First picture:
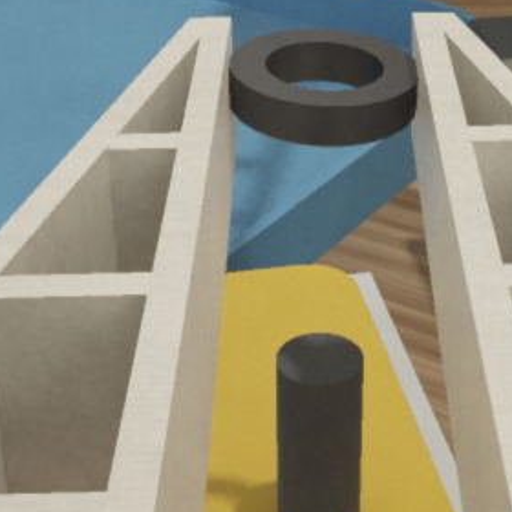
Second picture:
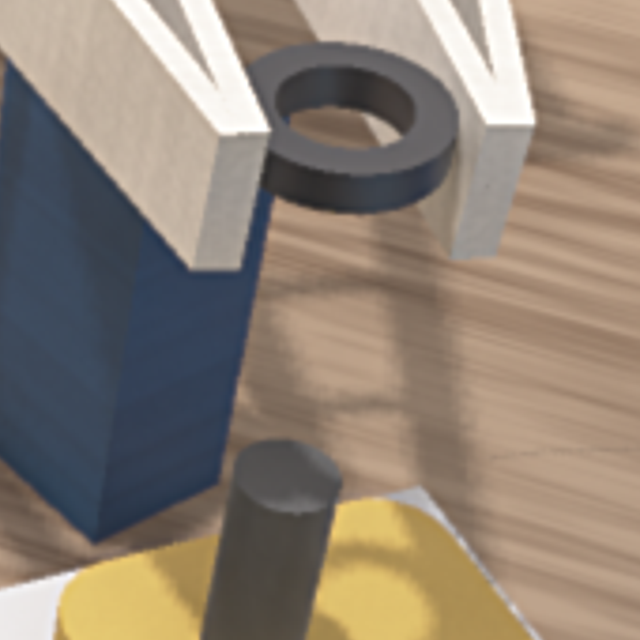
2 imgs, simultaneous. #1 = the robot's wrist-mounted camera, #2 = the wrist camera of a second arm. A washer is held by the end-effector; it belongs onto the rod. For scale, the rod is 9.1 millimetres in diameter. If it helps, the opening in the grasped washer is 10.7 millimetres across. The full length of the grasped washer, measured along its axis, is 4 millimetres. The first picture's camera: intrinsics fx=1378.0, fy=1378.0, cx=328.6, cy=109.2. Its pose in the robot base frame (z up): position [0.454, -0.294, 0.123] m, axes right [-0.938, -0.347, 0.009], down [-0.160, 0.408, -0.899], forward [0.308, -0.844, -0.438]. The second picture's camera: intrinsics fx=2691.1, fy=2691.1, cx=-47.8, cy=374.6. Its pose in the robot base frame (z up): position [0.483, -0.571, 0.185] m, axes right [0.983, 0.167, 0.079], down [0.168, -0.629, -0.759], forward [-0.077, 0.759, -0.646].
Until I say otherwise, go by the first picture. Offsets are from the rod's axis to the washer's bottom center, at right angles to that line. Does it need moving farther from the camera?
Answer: Yes.
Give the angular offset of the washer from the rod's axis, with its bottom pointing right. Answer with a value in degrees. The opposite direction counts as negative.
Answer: -3
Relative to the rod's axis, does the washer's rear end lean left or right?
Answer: right
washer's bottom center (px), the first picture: (322, 105)
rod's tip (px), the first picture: (320, 358)
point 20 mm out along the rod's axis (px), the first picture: (321, 188)
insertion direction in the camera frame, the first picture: [-0.01, 0.90, 0.44]
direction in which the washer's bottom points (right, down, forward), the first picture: [-0.06, 0.90, 0.43]
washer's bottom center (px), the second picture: (338, 149)
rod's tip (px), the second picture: (287, 475)
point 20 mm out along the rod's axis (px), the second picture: (328, 286)
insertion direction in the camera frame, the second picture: [-0.08, 0.76, 0.65]
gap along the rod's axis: 30.6 mm
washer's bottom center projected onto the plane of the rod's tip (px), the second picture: (275, 446)
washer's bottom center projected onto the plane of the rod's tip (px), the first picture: (320, 379)
